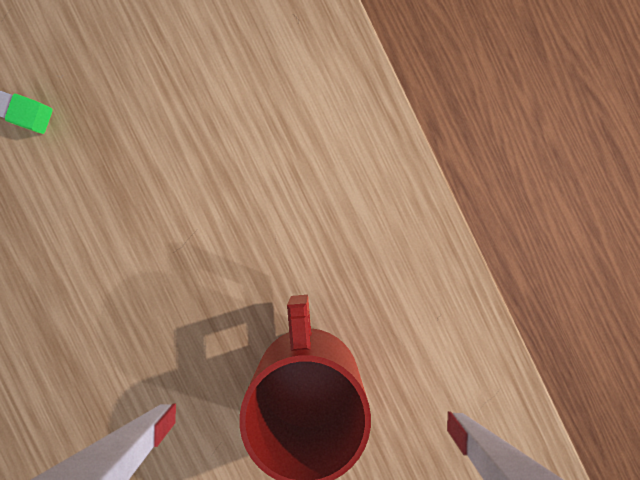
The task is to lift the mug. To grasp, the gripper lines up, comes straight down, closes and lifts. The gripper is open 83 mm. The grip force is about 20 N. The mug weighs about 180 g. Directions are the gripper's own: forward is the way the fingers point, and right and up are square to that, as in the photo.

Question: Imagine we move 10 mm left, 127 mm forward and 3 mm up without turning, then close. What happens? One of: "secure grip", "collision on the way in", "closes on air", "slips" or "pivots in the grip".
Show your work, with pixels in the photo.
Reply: Open fingertips: (226, 322) and (367, 326)
Their height above the table: 67 mm
Way in: clear.
Between the pads: nothing. They close 4 mm short of it.
Answer: closes on air

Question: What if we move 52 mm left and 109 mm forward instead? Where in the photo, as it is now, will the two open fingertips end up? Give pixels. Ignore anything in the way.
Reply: (144, 331) and (295, 336)
